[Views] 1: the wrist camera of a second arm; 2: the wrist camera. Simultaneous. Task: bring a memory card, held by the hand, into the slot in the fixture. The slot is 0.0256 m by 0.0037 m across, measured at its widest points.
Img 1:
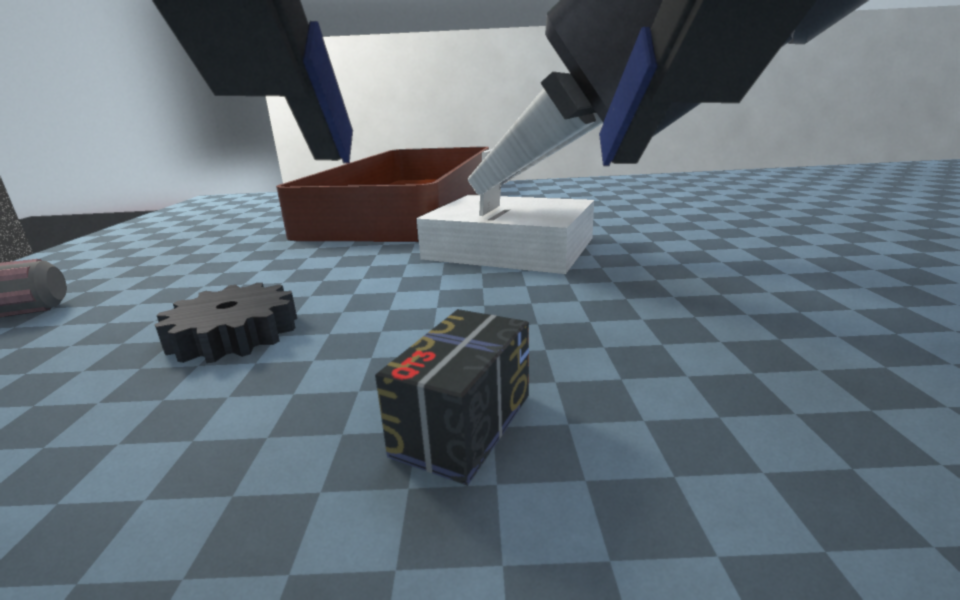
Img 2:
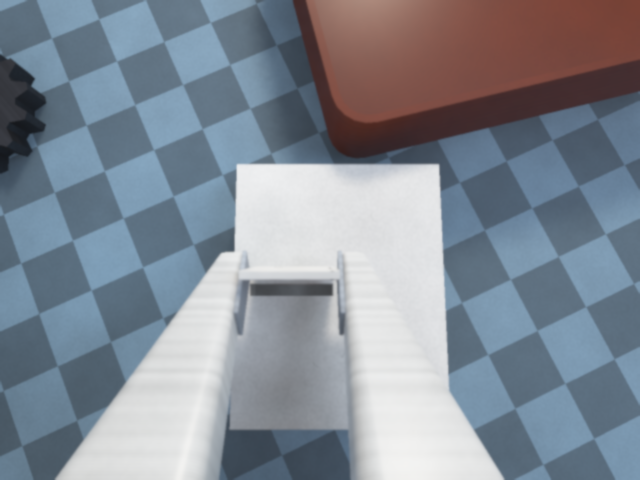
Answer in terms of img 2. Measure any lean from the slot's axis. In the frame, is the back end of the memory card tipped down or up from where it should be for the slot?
down
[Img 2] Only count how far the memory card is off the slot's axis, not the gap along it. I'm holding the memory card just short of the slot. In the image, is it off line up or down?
up
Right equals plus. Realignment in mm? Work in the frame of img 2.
-1.2 mm
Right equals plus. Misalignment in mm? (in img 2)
1.2 mm
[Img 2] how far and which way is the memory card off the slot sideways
1.2 mm right
